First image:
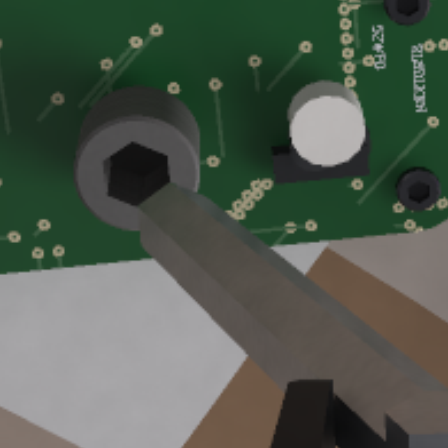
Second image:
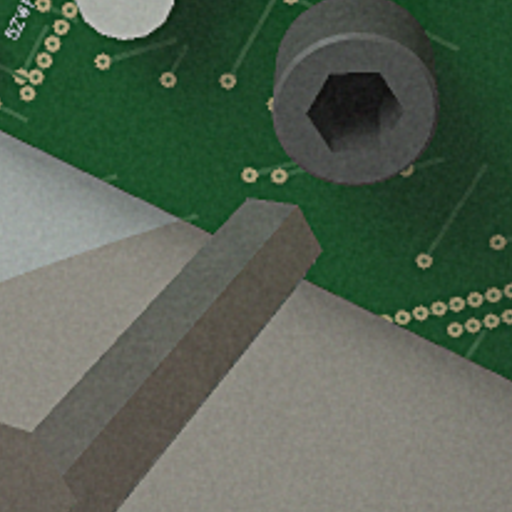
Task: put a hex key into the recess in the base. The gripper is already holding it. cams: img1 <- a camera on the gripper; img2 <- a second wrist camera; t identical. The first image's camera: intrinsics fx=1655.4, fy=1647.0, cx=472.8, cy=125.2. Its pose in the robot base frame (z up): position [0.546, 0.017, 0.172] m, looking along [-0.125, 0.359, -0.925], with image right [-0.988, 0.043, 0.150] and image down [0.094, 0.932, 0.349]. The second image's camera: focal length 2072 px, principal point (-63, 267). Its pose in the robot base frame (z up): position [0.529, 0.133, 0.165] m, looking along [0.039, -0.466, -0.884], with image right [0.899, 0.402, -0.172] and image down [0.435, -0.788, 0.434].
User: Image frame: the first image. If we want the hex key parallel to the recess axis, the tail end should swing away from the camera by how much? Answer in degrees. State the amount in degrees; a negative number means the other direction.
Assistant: 11
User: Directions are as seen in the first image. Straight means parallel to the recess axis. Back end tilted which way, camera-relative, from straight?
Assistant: Toward the camera.
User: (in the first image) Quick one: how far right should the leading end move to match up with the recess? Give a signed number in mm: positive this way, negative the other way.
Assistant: -4
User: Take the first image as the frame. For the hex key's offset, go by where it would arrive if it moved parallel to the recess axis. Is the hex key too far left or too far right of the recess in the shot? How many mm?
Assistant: Right, 4 mm
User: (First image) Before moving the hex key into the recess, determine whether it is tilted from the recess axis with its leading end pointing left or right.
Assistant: Left
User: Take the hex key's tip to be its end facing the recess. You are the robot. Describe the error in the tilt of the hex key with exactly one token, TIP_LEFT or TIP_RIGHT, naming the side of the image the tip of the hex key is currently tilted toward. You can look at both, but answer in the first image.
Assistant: TIP_LEFT
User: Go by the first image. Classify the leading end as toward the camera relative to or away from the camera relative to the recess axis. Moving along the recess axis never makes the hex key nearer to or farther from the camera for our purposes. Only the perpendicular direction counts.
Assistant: Toward
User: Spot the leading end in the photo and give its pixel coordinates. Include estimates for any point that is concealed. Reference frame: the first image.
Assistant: (172, 219)
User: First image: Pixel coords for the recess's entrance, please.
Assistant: (136, 175)
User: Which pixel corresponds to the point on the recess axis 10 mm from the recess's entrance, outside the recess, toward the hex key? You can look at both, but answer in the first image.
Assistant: (133, 214)
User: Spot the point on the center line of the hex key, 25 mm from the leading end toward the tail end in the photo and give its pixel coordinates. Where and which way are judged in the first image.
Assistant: (253, 293)
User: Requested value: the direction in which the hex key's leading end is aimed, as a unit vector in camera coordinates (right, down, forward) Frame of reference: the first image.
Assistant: [-0.41, -0.17, 0.90]
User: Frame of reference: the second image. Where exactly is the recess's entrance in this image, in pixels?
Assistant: (355, 112)
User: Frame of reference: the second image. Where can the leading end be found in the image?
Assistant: (274, 240)
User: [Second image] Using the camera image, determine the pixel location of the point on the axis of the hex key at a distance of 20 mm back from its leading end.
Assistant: (162, 369)
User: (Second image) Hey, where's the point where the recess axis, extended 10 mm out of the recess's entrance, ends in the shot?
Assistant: (355, 163)
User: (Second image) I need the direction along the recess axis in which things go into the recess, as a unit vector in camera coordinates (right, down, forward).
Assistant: [0.17, -0.43, 0.88]
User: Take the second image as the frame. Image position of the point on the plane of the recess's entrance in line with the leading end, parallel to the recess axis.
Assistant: (282, 127)
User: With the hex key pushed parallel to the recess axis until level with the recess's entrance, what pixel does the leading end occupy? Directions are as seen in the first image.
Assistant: (175, 137)
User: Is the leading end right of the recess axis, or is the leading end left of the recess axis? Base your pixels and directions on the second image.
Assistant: Left
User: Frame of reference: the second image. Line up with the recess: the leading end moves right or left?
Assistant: Right
